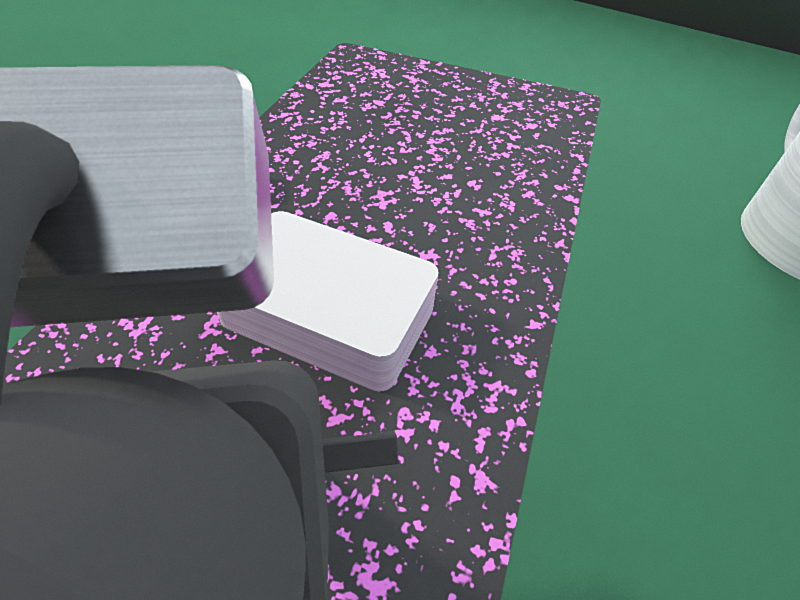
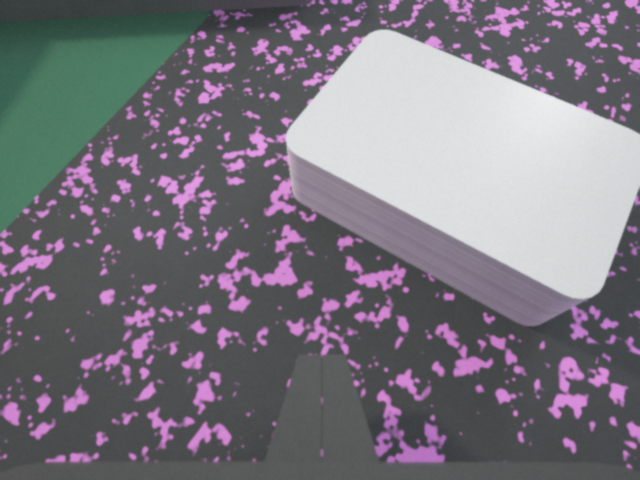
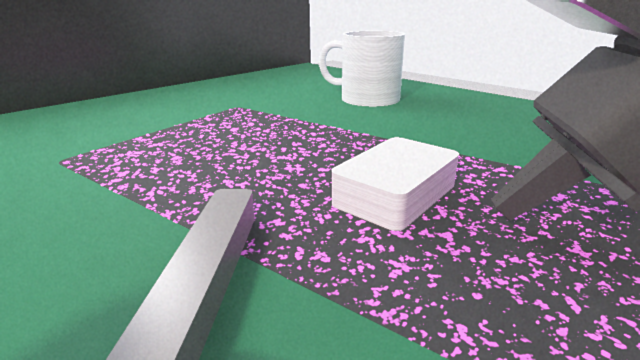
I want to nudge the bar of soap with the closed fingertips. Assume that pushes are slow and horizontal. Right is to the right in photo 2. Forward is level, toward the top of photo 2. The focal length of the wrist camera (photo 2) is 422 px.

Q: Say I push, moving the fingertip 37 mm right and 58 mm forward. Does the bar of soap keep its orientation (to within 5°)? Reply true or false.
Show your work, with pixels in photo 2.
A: The push goes from [321, 377] to [440, 186].
In photo 2, it goes mostly up.
The center of mass is at [452, 169].
The push's line passes through the center of mass.
Pushing up, through the center of mass, slides it with almost no turn.
Answer: true

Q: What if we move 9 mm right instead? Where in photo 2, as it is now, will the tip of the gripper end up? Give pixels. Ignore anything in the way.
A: [356, 377]
